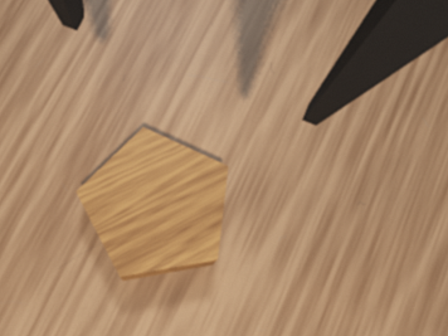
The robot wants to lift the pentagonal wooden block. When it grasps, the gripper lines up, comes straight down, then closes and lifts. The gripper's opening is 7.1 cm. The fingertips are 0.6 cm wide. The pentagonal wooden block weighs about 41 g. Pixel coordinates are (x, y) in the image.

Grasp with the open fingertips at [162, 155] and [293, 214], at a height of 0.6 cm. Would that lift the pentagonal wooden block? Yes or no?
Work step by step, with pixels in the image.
Way in: a finger hits the pentagonal wooden block at [164, 140].
Answer: No
